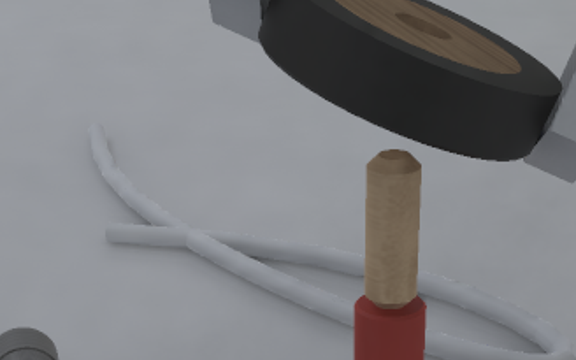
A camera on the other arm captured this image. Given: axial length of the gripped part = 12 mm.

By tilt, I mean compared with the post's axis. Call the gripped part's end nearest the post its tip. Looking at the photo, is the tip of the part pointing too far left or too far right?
It's pointing too far left.
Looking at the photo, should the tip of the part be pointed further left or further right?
It should be pointed further right.
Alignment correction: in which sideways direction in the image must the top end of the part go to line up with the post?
Left
